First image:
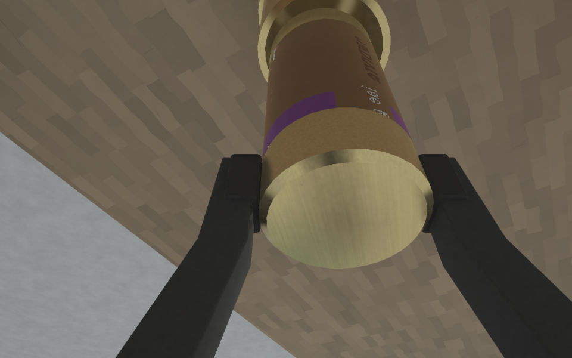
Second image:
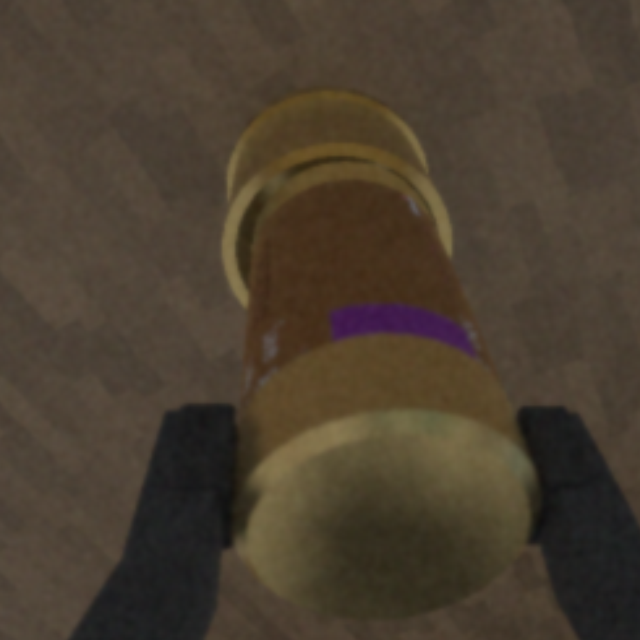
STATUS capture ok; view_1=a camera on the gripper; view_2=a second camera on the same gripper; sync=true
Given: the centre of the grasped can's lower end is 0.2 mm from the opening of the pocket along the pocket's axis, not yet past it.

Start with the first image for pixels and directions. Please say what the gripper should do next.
It's lined up and straight, so push it straight in.
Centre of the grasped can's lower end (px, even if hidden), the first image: (320, 59)
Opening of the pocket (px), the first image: (323, 53)
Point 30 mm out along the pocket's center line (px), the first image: (330, 89)
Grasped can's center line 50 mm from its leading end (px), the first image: (331, 128)
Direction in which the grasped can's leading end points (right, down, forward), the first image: [0.00, -0.68, 0.74]
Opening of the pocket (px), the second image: (338, 252)
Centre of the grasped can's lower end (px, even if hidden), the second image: (343, 243)
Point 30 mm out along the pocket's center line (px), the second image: (348, 317)
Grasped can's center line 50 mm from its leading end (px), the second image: (364, 366)
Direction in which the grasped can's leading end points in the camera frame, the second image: [0.00, -0.68, 0.74]
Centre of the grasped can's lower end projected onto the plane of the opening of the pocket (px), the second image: (343, 242)
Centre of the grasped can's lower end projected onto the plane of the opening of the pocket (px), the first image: (320, 58)
